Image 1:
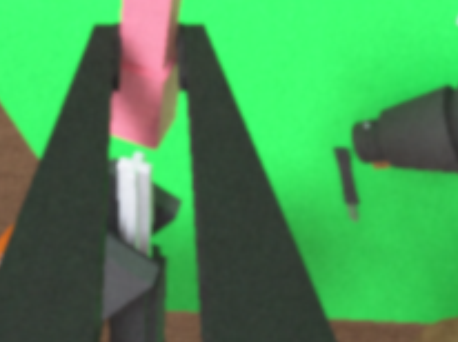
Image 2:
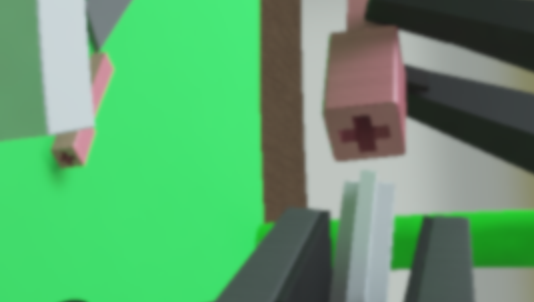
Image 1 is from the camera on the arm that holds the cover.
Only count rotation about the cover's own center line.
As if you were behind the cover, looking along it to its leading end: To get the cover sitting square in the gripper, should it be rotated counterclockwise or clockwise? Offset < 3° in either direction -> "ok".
counterclockwise
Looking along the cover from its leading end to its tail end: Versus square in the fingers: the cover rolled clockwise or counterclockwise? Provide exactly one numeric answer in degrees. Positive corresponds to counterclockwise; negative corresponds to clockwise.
24
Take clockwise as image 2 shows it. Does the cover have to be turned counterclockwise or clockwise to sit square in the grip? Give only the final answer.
clockwise
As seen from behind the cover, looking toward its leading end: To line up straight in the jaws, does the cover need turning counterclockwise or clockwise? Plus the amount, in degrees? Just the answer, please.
counterclockwise, 24°
